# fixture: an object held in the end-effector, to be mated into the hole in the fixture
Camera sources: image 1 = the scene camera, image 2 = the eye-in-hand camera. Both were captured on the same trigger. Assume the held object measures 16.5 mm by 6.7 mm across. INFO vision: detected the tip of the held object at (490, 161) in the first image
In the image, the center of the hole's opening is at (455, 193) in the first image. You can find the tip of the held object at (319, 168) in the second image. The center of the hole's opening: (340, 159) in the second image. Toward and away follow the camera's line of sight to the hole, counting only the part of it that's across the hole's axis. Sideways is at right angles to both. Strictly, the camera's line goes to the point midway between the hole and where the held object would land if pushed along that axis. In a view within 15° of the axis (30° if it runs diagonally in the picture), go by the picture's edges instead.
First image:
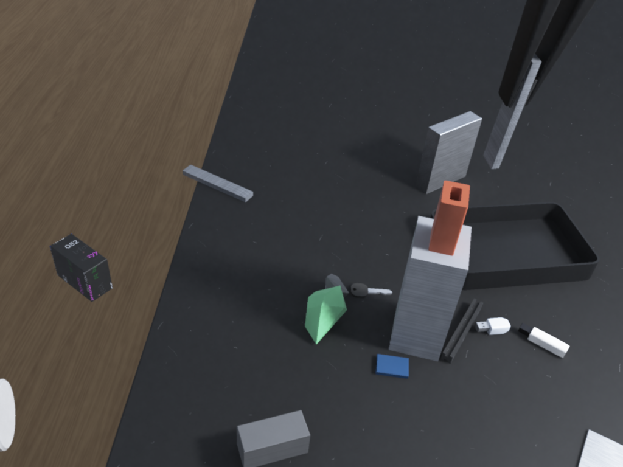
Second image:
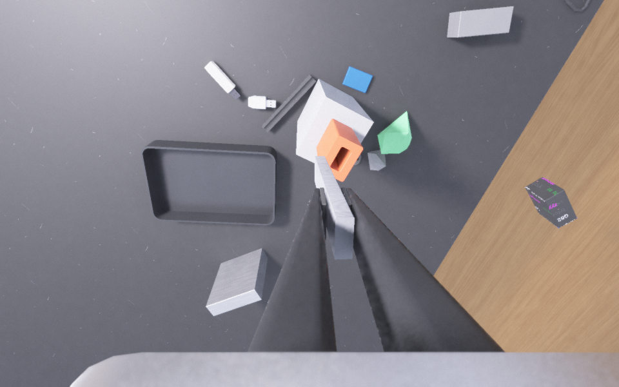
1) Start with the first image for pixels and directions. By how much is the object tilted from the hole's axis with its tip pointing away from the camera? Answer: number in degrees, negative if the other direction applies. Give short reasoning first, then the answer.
Tip at (490, 161)
50 mm back along its center line: (510, 111)
If it were straight, that would be at (508, 106)
The difference has a component of 4.2 px toward the camera
At about 0.65 px/mm, that's 4.2 / 0.65 = 6.5 mm
Its back end leans asin(6.5 / 50) = 7° that way, so its tip points away from the camera
Final answer: 7
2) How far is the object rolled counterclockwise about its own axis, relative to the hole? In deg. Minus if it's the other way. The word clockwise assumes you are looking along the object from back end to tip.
27
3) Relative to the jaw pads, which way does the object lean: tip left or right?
right
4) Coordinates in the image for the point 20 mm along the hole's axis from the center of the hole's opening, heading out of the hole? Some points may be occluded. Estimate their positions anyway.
(461, 174)
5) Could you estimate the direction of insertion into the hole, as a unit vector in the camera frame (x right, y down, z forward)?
[-0.07, 0.75, 0.66]
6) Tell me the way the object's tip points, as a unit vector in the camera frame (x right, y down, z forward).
[-0.07, 0.65, 0.76]
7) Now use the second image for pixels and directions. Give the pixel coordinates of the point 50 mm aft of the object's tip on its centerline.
(328, 194)
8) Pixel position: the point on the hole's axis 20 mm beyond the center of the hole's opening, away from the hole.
(344, 169)
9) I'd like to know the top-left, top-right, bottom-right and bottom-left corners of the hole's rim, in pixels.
(341, 146), (352, 151), (339, 172), (329, 167)
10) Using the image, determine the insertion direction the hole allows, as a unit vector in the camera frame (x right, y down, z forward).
[-0.02, -0.45, 0.89]
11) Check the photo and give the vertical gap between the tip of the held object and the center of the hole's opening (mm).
36.1 mm
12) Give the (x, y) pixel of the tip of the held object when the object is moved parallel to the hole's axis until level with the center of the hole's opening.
(317, 150)
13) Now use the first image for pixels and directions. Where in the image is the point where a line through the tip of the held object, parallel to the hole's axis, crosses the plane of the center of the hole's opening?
(479, 197)
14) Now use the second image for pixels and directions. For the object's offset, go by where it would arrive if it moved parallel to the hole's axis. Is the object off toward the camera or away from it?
toward
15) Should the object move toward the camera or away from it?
away
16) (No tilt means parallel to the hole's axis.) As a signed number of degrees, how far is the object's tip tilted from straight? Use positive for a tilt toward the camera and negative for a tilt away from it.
-7°
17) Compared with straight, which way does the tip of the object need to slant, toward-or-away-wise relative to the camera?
Toward the camera
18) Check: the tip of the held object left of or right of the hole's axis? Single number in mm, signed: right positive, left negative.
-15.9
